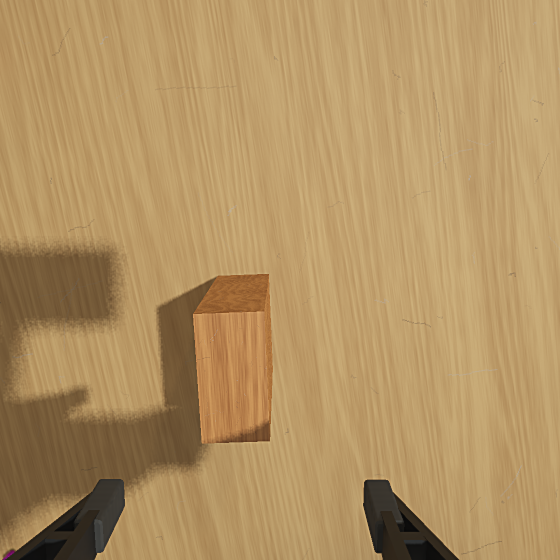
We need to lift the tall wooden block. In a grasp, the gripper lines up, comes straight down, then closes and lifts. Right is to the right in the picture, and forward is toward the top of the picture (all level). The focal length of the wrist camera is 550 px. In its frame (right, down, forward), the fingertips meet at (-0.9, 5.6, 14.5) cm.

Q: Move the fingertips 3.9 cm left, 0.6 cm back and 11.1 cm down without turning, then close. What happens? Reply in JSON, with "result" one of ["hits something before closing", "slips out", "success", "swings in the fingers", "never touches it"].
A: {"result": "hits something before closing"}

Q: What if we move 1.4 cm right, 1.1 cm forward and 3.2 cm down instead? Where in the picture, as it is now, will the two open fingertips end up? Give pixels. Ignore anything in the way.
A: (193, 405) and (391, 406)

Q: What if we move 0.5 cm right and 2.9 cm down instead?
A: (164, 441) and (363, 442)

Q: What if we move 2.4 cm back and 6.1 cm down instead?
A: (172, 460) and (337, 460)
